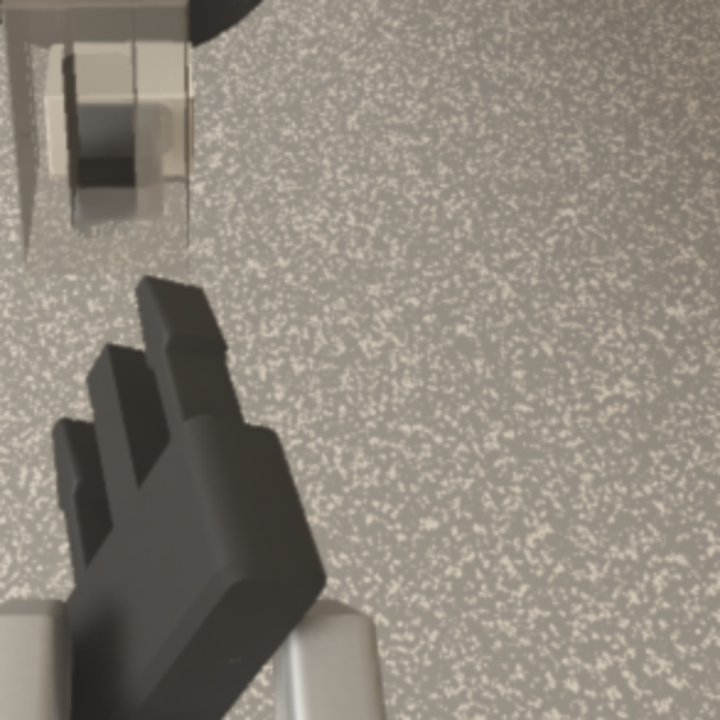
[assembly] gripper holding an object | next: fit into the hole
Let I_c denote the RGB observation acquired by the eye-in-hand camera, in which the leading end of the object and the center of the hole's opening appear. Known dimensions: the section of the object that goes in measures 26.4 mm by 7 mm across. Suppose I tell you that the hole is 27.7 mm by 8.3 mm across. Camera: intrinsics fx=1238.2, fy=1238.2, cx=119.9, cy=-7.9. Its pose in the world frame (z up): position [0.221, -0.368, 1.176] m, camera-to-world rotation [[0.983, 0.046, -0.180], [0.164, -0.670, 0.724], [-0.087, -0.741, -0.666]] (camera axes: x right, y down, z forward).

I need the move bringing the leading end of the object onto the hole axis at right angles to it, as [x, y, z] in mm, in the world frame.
[-3.0, 1.0, 6.7]
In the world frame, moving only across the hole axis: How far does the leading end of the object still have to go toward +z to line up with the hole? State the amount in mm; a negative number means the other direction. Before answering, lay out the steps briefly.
Move to the right ≈ -3.6 mm, along [0.98, 0.14, -0.11]
Move further from the camera ≈ -6.5 mm, along [-0.08, -0.23, -0.97]
z: -3.6 × -0.11 + -6.5 × -0.97 = 6.7 mm
Final answer: +6.7
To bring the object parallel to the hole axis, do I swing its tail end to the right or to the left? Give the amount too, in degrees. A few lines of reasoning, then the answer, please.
Leading end at (125, 362)
30 mm back along its center line: (186, 634)
If it were straight, that would be at (119, 631)
The difference has a component of 67.2 px to the right
At about 11.93 px/mm, that's 67.2 / 11.93 = 5.6 mm
Its tail end leans asin(5.6 / 30) = 11° that way, so its leading end points to the left
Final answer: Left, 11 degrees
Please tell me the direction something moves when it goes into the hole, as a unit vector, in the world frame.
[-0.16, 0.96, -0.22]
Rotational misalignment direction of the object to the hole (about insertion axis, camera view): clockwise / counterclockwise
clockwise
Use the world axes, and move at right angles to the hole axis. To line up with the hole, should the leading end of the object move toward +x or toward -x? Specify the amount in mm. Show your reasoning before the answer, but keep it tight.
Move to the right ≈ -3.6 mm, along [0.98, 0.14, -0.11]
Move further from the camera ≈ -6.5 mm, along [-0.08, -0.23, -0.97]
x: -3.6 × 0.98 + -6.5 × -0.08 = -3.0 mm
Final answer: -x, 3.0 mm
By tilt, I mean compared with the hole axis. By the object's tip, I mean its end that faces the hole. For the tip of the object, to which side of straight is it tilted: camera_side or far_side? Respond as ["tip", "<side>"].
["tip", "camera_side"]
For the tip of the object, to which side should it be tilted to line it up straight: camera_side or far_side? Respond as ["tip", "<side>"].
["tip", "far_side"]
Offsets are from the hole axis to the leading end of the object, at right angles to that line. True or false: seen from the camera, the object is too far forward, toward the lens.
False
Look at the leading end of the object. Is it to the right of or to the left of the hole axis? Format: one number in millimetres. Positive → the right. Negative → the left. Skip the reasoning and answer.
+3.6
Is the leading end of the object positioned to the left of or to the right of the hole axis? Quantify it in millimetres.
Right, 3.6 mm
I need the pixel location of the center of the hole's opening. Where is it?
(100, 149)
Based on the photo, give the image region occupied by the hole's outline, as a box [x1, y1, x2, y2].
[60, 52, 137, 238]
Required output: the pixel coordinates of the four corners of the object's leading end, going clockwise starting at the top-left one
(144, 273), (205, 287), (108, 442), (49, 432)
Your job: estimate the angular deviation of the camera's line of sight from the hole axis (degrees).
37 degrees
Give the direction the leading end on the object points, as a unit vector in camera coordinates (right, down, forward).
[-0.17, -0.51, 0.84]
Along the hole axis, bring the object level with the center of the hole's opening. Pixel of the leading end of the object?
(128, 192)
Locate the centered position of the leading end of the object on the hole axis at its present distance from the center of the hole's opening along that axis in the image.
(92, 315)
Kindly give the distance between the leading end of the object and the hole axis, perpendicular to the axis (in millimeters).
7.4 mm
